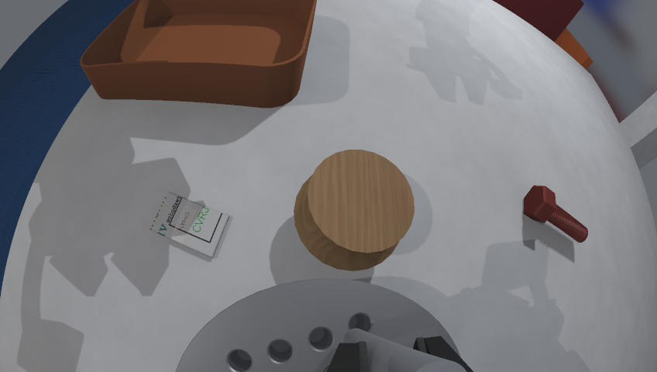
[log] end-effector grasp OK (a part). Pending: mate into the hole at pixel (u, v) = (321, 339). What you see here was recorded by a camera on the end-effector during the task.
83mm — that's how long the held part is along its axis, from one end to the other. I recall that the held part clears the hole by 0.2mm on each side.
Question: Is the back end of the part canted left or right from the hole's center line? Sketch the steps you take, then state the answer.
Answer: Tip at (355, 339)
50 mm back along its center line: (381, 358)
If it were straight, that would be at (407, 362)
The difference has a component of 24.9 px left
At about 3.68 px/mm, that's 24.9 / 3.68 = 6.8 mm
Its back end leans asin(6.8 / 50) = 8° that way, so its tip points right
=> left
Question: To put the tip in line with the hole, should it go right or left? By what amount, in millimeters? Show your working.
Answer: Tip at (355, 339), hole at (321, 339)
Gap along the axis ≈ 9.0 mm
Pushed straight in, it lands at (350, 337)
Its miss has a component of 28.9 px right
Scale that way ≈ 2.16 px/mm
Offset = 28.9 / 2.16 = 13.4 mm
=> left, 13.4 mm
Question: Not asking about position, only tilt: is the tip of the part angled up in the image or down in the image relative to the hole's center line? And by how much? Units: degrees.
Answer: down, 2°
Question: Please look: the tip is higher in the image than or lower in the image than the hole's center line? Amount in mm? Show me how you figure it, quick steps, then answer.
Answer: Tip at (355, 339), hole at (321, 339)
Gap along the axis ≈ 9.0 mm
Pushed straight in, it lands at (350, 337)
Its miss has a component of 1.3 px up in the image
Scale that way ≈ 2.05 px/mm
Offset = 1.3 / 2.05 = 0.6 mm
=> higher, 0.6 mm
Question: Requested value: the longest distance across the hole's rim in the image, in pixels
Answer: 23 px
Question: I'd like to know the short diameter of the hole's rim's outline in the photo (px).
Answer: 22 px
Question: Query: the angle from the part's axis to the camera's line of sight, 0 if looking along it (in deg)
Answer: 10°
